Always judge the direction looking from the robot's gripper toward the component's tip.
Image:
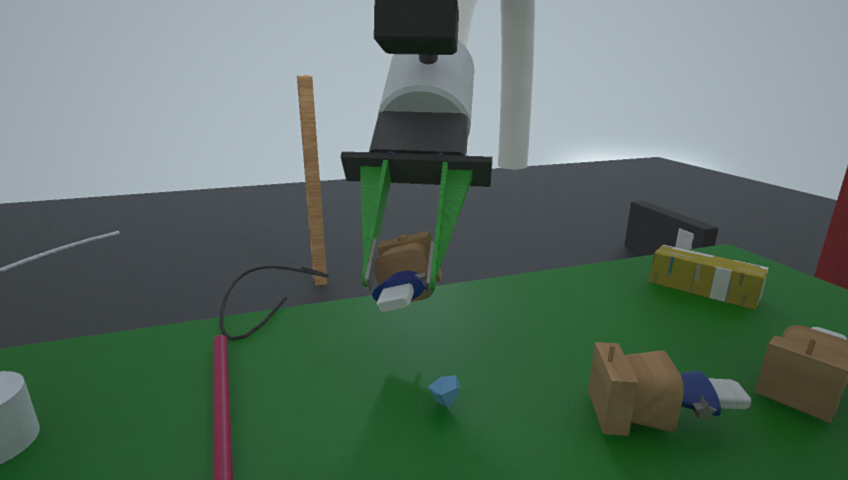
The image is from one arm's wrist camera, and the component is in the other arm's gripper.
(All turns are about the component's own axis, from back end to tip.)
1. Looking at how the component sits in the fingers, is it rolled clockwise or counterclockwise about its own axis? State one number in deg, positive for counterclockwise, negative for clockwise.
-17
